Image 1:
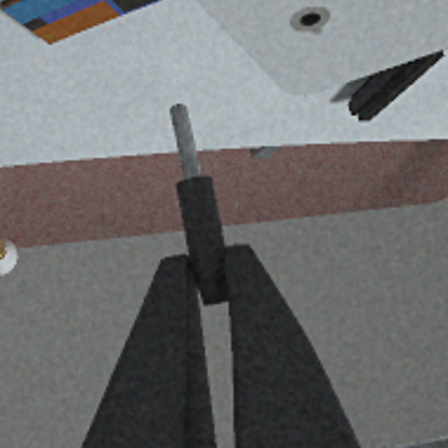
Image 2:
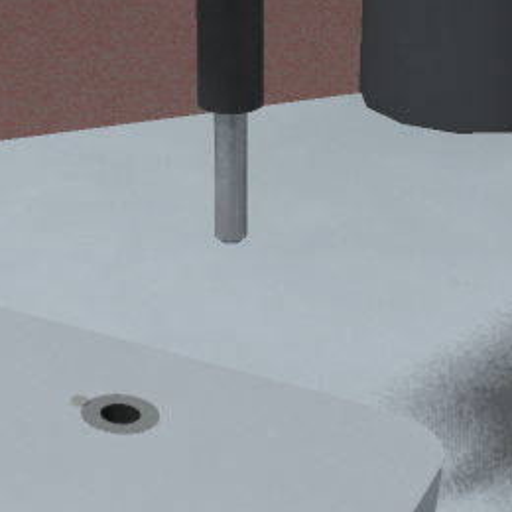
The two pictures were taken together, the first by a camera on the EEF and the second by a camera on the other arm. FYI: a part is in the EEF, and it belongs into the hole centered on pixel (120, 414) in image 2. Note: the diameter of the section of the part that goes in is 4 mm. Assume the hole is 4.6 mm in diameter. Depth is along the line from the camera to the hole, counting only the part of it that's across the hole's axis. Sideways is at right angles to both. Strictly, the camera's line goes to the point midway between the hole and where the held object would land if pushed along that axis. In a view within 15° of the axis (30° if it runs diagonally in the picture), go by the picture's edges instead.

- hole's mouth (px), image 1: [310, 19]
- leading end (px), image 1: [177, 106]
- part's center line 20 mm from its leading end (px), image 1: [195, 190]
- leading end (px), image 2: [230, 239]
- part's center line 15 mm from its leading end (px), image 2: [230, 126]
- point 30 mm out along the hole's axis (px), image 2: [139, 170]
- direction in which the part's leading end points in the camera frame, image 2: [-0.01, 0.90, 0.44]
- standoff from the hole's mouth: 7 mm
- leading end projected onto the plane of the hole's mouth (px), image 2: [225, 291]
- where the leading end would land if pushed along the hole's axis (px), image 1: [172, 78]
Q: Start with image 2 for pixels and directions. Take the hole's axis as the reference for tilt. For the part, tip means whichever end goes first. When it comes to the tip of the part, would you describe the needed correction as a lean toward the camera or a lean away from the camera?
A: Away
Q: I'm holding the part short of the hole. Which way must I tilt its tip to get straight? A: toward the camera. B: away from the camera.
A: B
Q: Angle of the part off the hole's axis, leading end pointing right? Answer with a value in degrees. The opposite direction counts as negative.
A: +5
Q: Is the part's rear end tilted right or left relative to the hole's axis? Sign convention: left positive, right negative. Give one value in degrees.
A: +5
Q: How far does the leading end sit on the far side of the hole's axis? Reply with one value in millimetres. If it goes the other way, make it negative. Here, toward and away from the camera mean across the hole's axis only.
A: +33
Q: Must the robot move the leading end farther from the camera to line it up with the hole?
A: no
